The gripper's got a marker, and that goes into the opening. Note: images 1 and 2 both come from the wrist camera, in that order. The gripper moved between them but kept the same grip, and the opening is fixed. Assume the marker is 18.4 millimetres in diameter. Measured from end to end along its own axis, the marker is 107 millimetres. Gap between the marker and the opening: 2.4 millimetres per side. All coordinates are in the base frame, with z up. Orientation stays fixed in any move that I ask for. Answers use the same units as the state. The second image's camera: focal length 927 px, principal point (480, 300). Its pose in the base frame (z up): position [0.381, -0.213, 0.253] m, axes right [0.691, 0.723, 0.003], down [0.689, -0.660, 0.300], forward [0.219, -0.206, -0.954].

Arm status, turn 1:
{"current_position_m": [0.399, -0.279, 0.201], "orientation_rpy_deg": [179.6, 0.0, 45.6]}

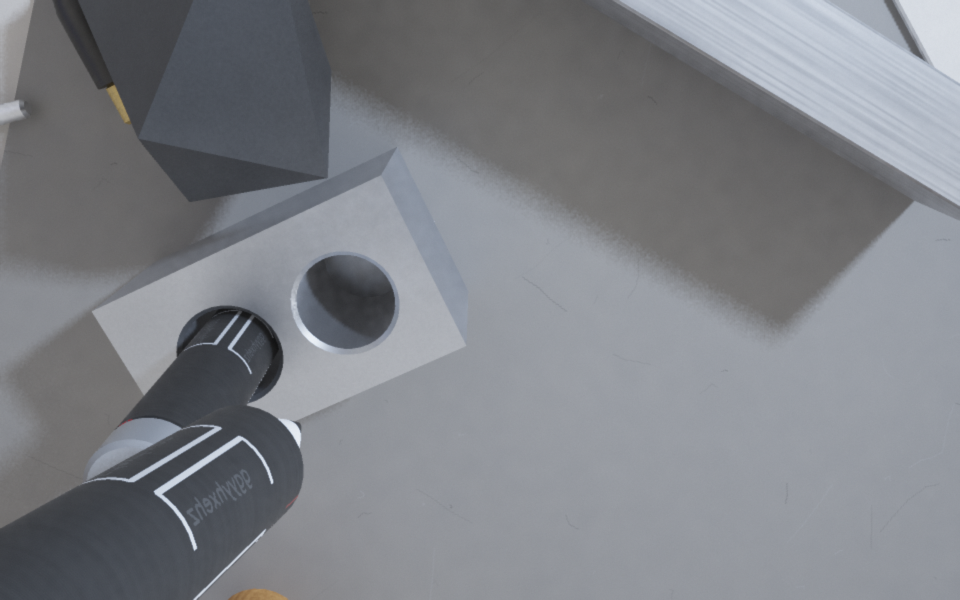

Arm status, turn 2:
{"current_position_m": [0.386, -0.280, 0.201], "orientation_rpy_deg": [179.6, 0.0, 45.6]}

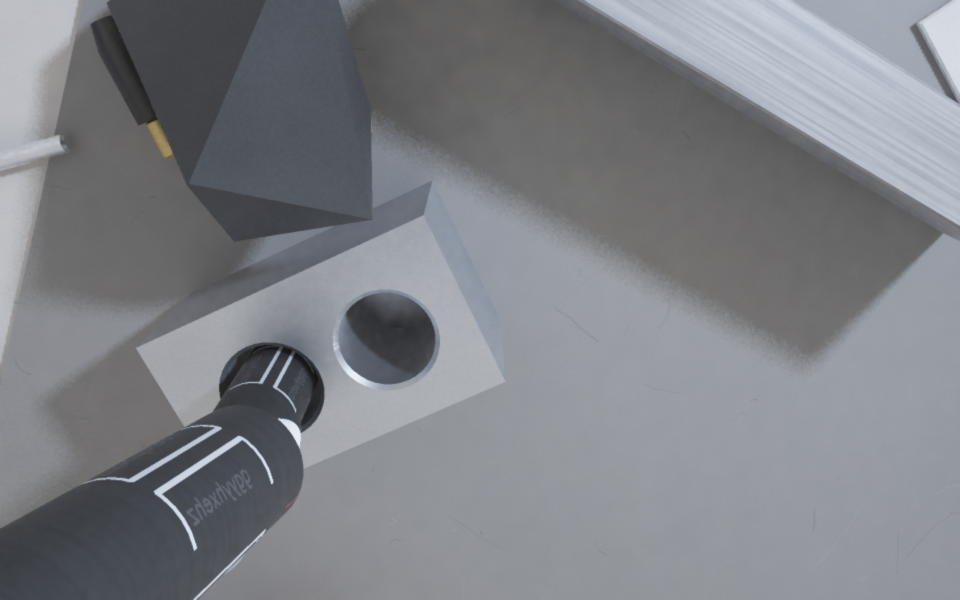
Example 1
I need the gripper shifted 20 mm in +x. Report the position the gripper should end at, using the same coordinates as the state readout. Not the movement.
[0.406, -0.280, 0.201]
